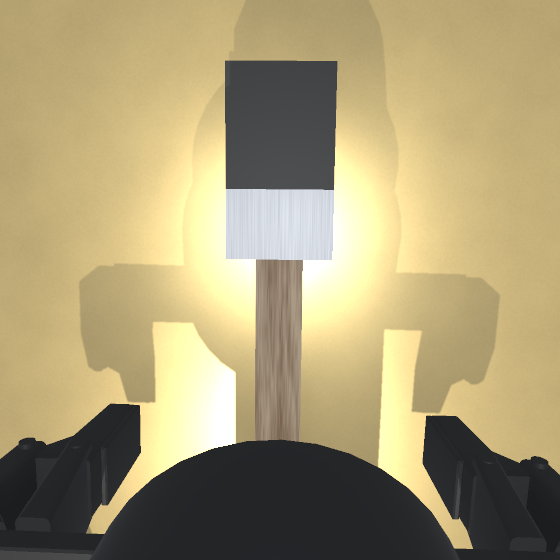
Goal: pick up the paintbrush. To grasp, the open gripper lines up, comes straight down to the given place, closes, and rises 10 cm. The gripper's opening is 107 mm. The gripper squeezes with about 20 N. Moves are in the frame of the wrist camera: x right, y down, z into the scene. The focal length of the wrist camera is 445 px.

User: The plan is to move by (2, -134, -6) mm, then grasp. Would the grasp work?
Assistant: Yes.
